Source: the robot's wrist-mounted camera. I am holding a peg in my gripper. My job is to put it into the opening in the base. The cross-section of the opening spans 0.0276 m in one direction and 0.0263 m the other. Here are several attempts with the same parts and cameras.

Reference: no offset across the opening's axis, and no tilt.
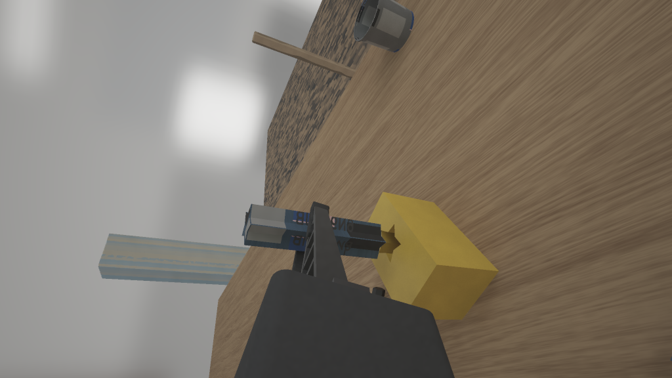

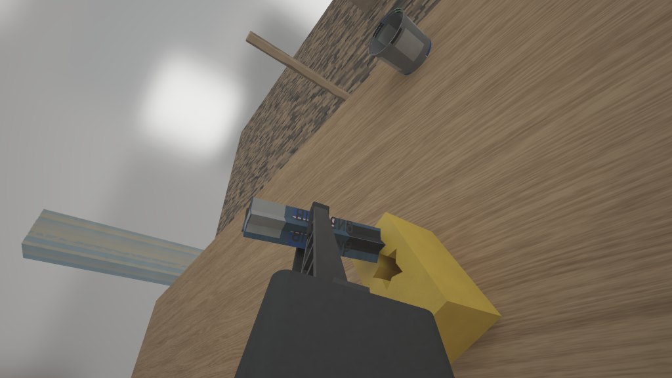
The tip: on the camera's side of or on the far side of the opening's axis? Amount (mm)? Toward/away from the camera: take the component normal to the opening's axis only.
far side, 15 mm

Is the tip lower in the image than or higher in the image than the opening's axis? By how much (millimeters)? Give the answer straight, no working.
higher, 12 mm

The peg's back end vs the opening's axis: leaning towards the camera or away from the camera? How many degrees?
away, 9 degrees

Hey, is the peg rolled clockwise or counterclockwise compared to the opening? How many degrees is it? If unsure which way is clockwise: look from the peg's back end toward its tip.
counterclockwise, 8 degrees

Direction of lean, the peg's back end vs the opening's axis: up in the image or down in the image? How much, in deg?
down, 6 degrees

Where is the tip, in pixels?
(375, 246)

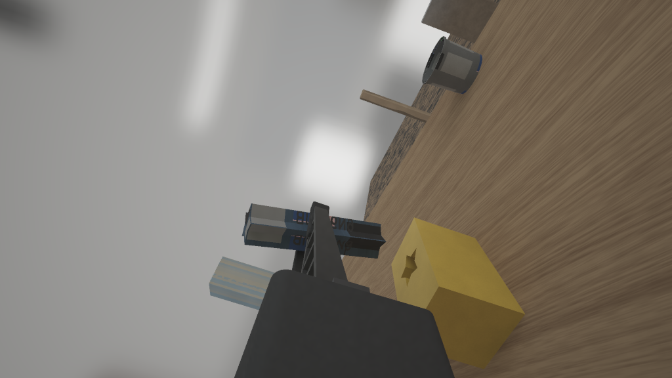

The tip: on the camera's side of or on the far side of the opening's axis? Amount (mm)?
far side, 2 mm

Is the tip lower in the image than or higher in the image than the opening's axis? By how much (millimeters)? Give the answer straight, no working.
higher, 10 mm

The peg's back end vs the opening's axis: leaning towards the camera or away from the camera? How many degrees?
towards, 19 degrees

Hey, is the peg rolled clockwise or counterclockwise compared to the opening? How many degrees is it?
clockwise, 1 degree

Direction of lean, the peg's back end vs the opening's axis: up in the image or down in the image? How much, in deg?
down, 9 degrees

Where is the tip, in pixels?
(376, 240)

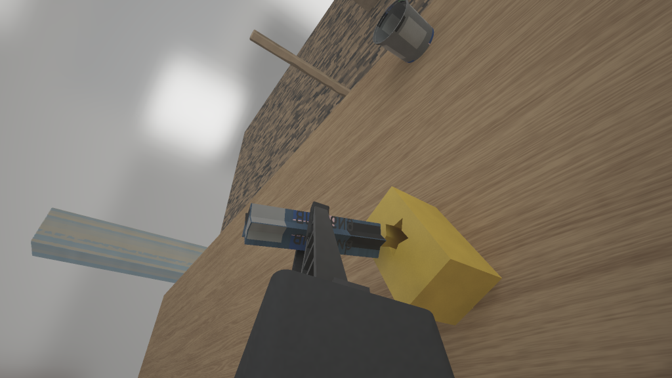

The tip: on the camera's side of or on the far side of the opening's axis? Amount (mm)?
far side, 7 mm

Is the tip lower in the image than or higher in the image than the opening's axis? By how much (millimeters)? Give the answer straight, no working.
lower, 7 mm

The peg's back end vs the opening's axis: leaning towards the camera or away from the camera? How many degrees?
away, 5 degrees

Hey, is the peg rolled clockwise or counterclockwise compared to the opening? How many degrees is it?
counterclockwise, 5 degrees

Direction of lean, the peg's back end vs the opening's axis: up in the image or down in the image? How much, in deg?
down, 10 degrees

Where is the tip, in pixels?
(376, 240)

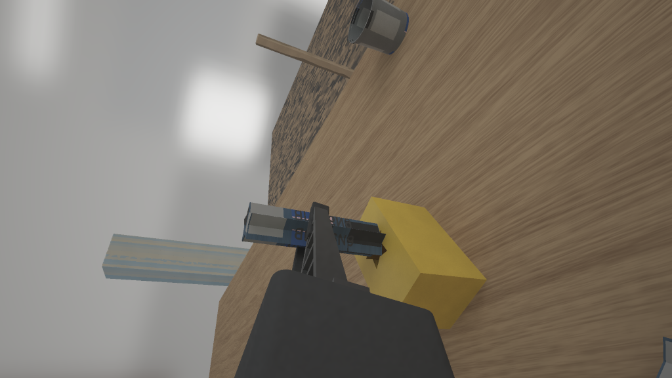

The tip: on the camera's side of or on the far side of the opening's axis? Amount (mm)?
camera's side, 1 mm

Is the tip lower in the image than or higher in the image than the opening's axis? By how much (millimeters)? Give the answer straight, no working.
higher, 5 mm

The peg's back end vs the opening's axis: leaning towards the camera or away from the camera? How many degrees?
0 degrees

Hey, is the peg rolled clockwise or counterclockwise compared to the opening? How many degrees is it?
counterclockwise, 27 degrees

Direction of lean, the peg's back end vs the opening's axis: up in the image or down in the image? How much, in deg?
0 degrees

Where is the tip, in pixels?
(376, 241)

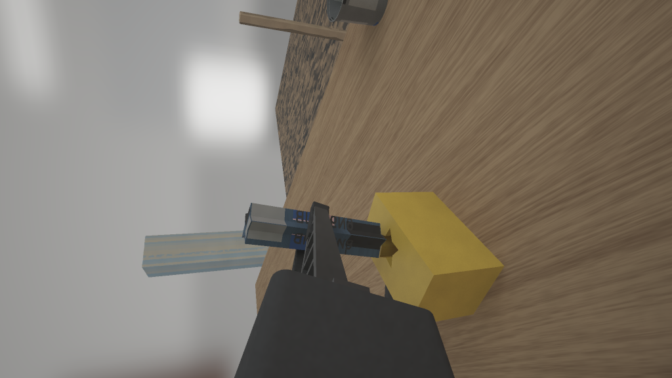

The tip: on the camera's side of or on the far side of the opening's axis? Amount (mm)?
far side, 5 mm

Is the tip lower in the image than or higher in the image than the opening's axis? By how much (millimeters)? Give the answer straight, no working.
higher, 5 mm

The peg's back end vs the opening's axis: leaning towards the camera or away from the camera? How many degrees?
towards, 6 degrees

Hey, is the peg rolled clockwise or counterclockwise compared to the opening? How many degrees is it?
counterclockwise, 10 degrees

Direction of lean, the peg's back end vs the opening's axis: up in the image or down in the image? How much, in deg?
up, 10 degrees

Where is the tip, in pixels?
(376, 240)

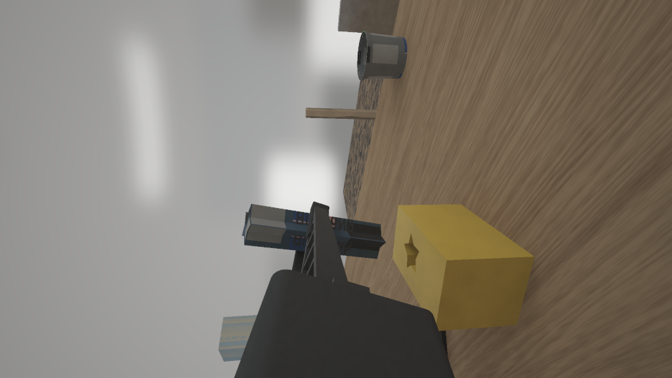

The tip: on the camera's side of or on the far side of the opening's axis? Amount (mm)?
far side, 8 mm

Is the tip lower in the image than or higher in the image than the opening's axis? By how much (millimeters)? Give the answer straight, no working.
higher, 10 mm

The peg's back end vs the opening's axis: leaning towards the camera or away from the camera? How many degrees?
towards, 18 degrees

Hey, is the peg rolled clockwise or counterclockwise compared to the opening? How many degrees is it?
clockwise, 12 degrees

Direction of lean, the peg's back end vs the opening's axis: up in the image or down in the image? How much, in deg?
up, 7 degrees

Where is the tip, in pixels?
(376, 241)

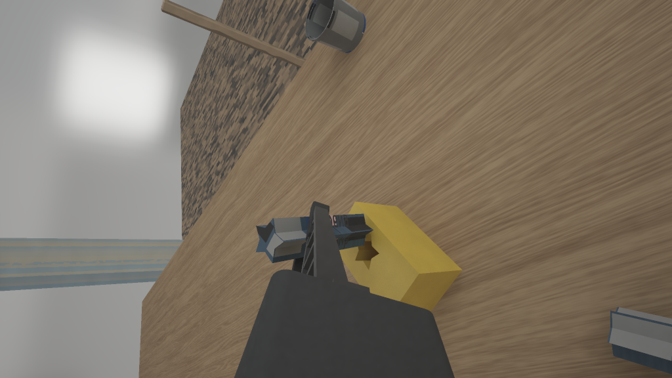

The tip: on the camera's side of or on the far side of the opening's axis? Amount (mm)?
far side, 2 mm

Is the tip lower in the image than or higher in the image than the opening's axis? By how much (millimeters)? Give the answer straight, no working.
higher, 17 mm

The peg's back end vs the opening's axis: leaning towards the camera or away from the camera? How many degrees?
towards, 14 degrees

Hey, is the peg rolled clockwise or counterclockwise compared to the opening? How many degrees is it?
0 degrees

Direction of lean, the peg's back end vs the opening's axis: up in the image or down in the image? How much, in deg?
down, 6 degrees

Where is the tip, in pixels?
(359, 229)
